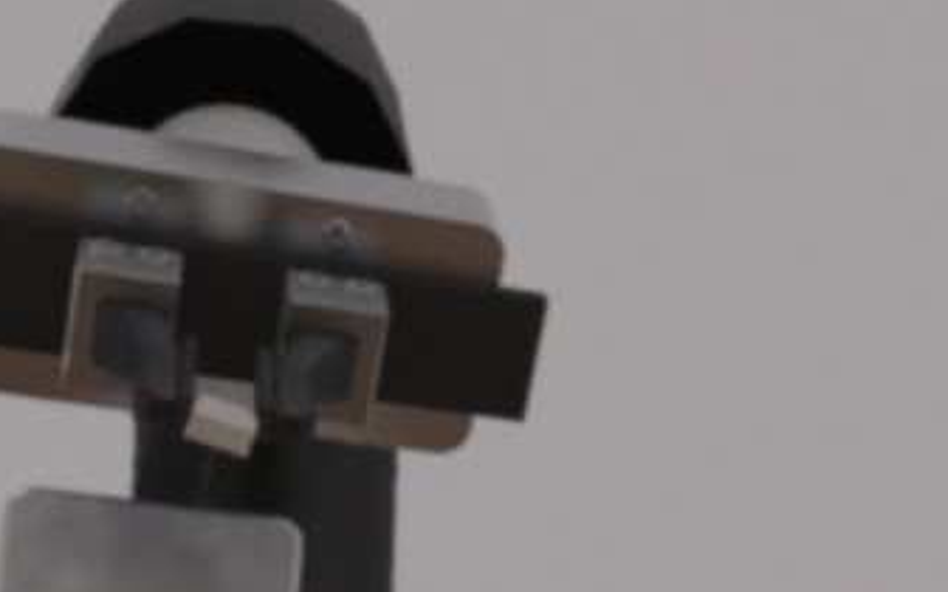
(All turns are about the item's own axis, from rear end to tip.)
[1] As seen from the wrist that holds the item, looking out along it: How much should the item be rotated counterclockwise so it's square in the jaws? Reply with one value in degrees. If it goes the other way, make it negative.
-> -11
